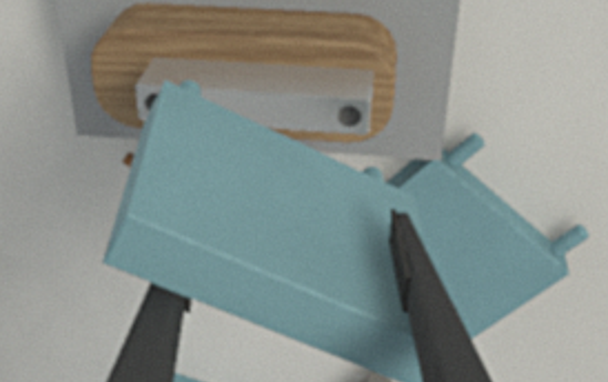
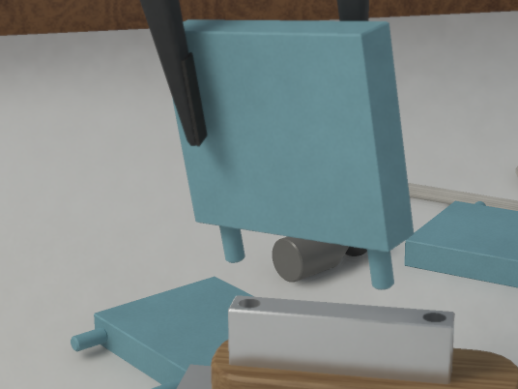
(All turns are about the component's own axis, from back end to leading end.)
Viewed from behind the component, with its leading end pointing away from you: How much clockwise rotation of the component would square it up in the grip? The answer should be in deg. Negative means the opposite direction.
-28

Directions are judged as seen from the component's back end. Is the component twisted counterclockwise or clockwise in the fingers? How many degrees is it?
28 degrees clockwise
